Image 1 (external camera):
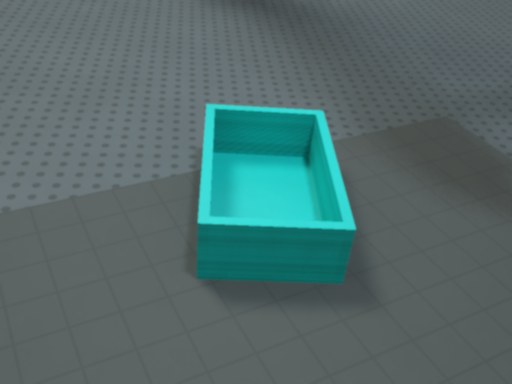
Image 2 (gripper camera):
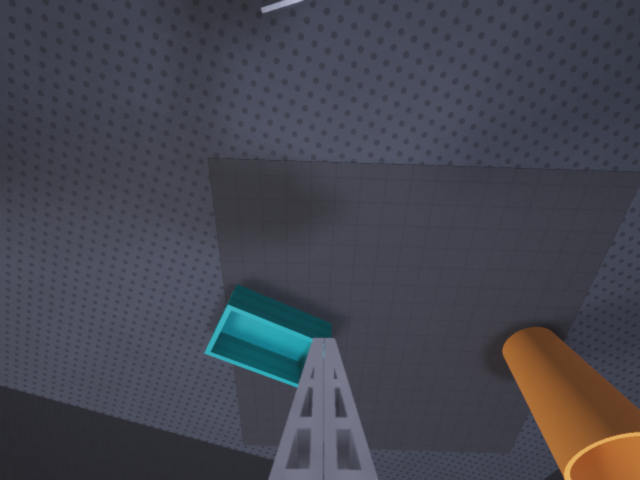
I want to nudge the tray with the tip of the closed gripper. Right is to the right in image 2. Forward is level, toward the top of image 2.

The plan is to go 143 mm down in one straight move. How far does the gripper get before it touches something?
About 131 mm
